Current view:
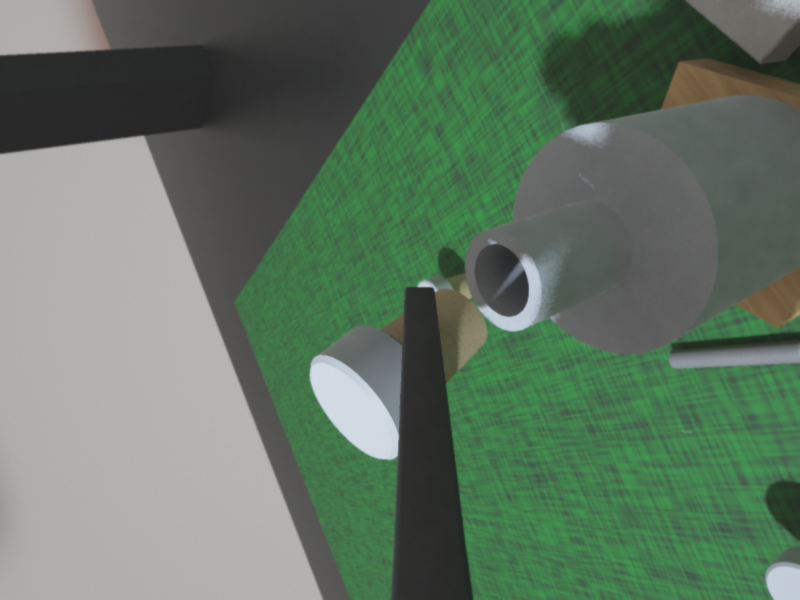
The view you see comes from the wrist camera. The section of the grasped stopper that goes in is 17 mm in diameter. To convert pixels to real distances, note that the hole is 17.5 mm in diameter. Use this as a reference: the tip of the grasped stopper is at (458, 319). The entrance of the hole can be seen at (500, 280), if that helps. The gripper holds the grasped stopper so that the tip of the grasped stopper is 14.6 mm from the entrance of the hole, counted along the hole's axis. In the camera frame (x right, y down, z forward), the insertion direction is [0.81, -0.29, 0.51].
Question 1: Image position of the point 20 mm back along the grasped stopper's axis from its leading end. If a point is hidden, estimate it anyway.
(395, 372)
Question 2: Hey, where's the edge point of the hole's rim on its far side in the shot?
(478, 290)
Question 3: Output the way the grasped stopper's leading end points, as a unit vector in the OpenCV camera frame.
[0.67, -0.51, 0.54]
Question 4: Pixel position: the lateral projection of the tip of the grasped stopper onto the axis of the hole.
(452, 299)
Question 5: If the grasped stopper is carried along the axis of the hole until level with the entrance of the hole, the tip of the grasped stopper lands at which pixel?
(505, 299)
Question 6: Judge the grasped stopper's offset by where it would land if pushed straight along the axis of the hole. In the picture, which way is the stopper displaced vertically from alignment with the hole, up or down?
Down
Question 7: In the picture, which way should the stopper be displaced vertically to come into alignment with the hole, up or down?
Up
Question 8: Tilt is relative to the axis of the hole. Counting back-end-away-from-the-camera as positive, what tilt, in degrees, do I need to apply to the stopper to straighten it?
2 degrees
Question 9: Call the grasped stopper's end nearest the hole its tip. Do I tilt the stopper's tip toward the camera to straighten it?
Yes.
